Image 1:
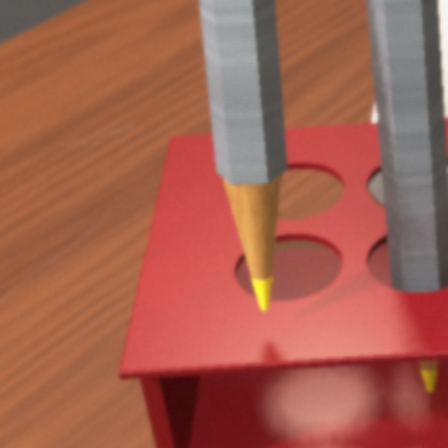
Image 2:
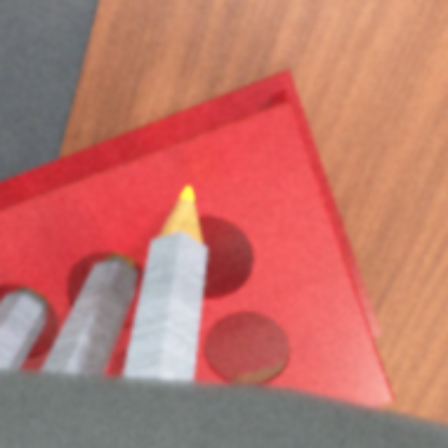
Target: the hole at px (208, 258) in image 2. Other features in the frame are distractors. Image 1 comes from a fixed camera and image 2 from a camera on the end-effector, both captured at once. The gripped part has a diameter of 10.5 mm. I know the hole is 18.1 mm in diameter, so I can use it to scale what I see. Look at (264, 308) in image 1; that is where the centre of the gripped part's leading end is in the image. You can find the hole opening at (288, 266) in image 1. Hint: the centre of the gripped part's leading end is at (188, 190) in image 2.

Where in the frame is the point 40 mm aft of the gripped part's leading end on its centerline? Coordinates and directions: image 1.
(242, 65)
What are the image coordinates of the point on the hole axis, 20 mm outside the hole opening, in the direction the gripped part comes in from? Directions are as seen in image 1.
(274, 166)
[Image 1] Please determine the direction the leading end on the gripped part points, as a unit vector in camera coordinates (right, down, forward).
[0.05, 0.91, 0.42]
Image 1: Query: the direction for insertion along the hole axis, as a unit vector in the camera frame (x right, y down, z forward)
[0.08, 0.83, 0.56]
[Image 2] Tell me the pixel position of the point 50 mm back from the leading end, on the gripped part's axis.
(161, 360)
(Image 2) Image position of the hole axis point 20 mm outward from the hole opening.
(198, 302)
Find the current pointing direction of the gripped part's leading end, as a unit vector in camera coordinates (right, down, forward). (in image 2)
[0.10, -0.58, 0.81]
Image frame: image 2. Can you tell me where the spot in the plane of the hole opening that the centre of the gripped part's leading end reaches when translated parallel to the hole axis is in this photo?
(190, 183)
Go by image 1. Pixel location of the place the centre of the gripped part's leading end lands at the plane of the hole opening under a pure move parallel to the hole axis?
(268, 329)
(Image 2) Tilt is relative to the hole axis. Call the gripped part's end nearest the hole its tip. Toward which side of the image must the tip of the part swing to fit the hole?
Right
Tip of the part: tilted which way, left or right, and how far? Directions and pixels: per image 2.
4° to the left
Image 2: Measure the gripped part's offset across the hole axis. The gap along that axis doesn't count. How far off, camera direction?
14.2 mm too close to the camera.
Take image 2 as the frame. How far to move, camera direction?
14.2 mm away from the camera.
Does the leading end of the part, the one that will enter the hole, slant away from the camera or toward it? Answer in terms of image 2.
toward
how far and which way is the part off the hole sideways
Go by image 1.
4.8 mm left
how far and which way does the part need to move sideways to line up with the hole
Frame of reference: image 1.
4.8 mm right
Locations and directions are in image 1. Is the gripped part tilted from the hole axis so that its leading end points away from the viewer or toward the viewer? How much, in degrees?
Toward, 9°
